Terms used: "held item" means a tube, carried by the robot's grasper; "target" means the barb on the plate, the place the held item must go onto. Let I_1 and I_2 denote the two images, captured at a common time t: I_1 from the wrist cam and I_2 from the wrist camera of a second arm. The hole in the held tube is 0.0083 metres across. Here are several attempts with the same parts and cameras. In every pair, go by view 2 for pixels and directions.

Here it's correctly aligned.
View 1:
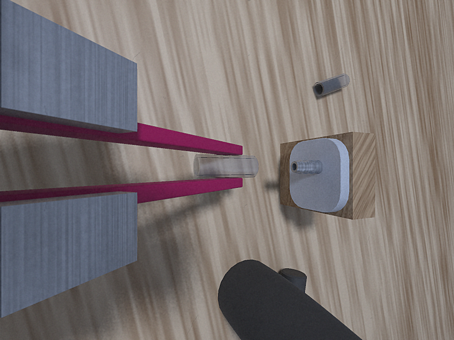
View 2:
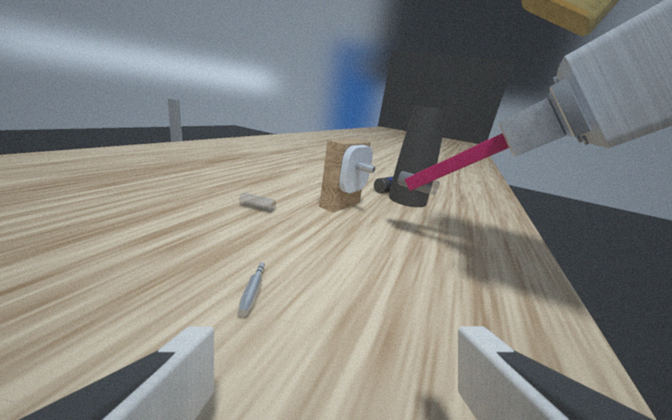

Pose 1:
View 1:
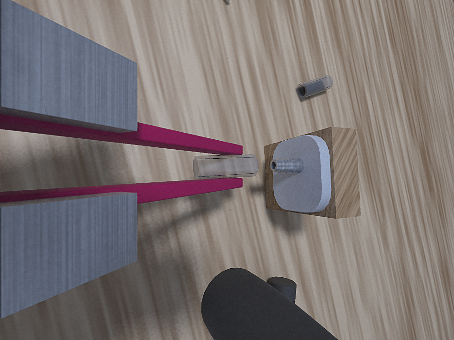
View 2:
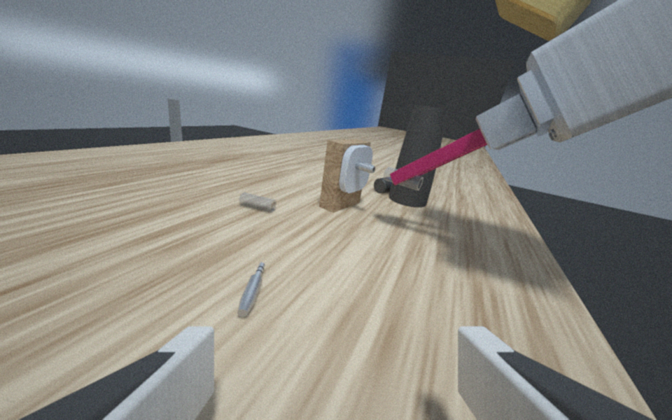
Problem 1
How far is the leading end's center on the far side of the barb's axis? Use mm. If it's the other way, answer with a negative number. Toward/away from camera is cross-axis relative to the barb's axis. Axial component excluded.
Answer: 0.1
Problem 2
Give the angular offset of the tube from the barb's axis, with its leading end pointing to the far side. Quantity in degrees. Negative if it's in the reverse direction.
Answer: -3
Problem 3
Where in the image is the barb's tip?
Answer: (373, 169)
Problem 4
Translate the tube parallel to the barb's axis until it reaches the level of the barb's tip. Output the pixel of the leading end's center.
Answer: (373, 169)

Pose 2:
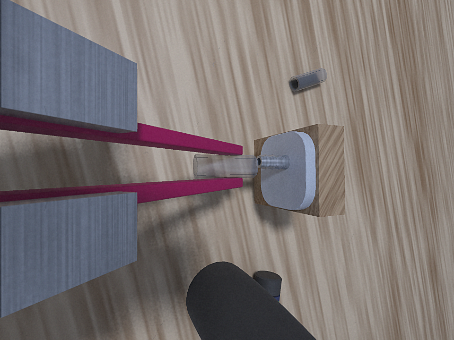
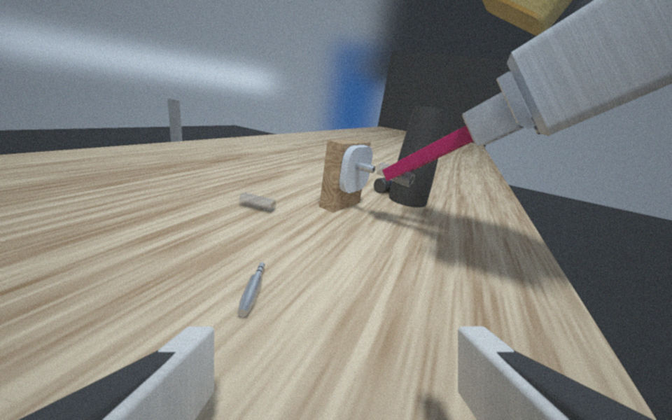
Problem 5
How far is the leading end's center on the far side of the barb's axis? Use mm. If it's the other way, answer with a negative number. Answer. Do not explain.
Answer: 2.0
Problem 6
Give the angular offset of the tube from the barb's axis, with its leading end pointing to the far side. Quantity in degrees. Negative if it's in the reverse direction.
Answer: -1
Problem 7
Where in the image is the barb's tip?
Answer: (373, 169)
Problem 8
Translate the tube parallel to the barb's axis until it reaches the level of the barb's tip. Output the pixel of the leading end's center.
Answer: (375, 167)

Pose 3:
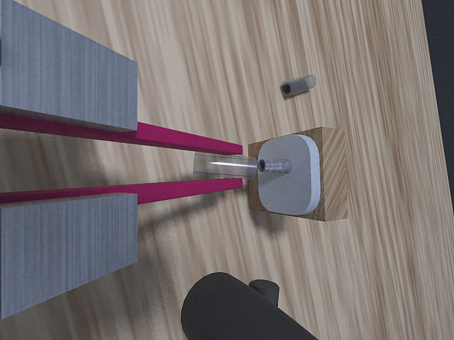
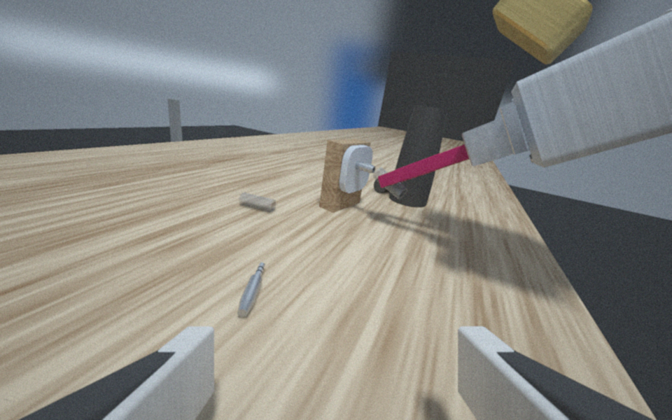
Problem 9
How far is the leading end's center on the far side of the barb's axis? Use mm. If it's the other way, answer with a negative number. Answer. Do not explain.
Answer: 1.8
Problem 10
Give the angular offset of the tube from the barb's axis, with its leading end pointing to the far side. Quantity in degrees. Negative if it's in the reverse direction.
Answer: 1
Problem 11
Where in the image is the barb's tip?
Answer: (373, 169)
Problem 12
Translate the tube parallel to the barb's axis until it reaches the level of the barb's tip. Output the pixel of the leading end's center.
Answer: (374, 171)

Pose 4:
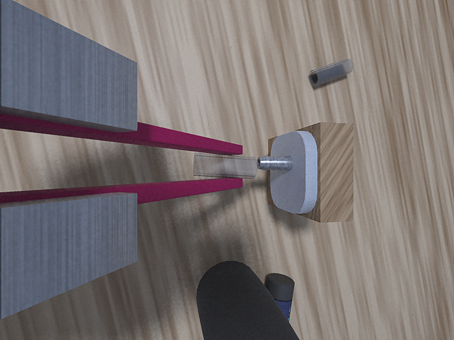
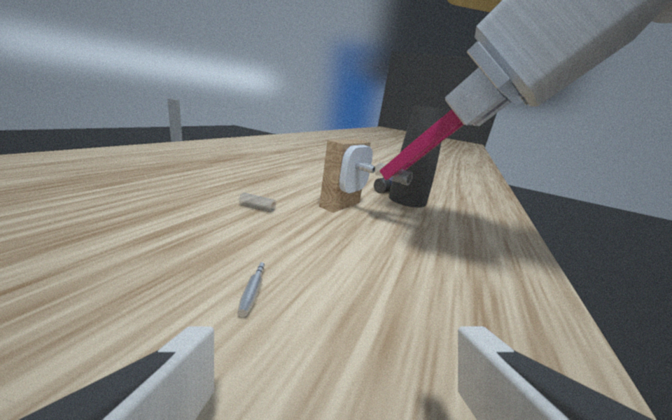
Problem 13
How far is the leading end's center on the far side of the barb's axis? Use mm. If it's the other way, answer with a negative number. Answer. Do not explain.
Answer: 2.3
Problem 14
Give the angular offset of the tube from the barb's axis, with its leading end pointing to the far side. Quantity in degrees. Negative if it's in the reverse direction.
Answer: 4
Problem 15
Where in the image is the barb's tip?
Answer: (373, 169)
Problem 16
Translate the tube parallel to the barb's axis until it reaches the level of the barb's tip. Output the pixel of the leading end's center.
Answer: (375, 168)

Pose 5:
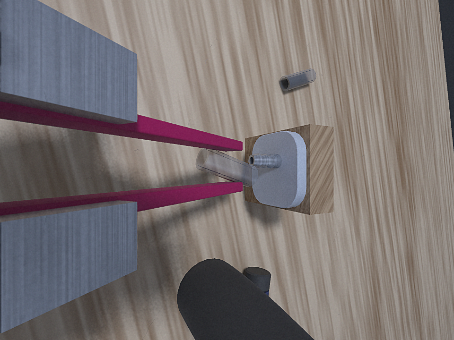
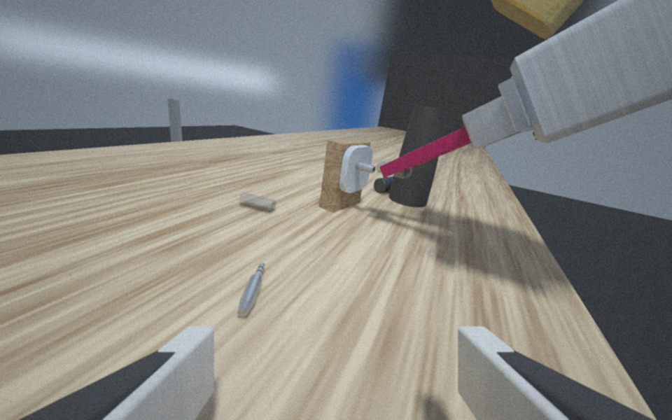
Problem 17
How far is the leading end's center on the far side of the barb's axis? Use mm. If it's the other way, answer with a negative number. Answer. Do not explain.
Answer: 7.5
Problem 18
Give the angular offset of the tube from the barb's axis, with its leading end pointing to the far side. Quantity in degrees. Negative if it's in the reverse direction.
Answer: 19
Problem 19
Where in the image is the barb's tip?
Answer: (373, 169)
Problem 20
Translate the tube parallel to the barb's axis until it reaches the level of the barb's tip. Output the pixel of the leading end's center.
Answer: (378, 166)
